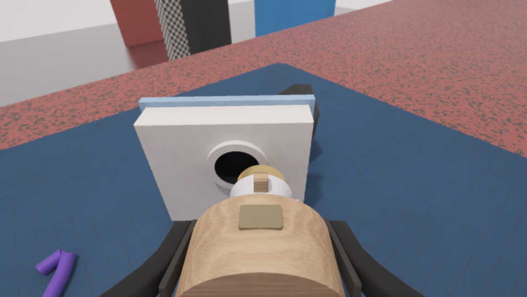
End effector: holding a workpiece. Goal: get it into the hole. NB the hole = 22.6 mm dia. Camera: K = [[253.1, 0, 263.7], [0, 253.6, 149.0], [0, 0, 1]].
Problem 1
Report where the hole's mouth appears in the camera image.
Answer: (237,168)
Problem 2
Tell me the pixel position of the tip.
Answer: (261,182)
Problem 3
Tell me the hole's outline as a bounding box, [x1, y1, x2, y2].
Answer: [214, 151, 260, 184]
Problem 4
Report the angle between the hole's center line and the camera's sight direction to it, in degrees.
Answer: 43
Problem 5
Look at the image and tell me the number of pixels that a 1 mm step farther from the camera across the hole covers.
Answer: 1.5
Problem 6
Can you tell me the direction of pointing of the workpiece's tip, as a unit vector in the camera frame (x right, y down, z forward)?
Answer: [-0.01, -0.56, 0.83]
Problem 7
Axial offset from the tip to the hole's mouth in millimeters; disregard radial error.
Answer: 10 mm
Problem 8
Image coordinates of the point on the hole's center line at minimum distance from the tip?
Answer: (235,184)
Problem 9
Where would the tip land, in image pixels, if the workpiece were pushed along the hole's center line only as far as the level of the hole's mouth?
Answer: (261,167)
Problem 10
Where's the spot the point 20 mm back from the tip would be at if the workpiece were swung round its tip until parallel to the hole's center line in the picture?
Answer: (261,219)
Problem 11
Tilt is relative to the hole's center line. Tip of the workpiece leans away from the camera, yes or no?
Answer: Yes
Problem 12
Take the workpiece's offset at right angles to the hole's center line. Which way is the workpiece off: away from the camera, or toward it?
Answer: toward
